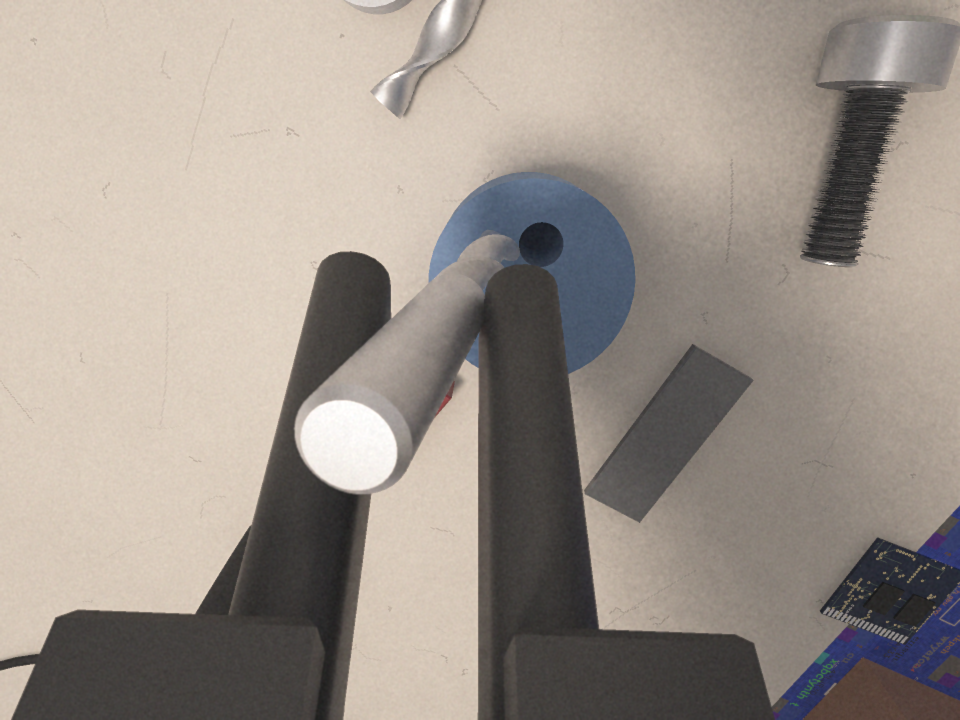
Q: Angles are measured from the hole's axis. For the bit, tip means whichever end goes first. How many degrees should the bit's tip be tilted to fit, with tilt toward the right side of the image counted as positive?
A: -7°
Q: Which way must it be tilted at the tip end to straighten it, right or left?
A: left
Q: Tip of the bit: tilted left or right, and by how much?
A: Right by 7°
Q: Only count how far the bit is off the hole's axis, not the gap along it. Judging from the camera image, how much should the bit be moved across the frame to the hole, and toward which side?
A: 11.2 mm toward the right
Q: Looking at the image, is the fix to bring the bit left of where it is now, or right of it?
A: The fix is to bring it right.
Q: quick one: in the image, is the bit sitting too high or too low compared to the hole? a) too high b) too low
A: a
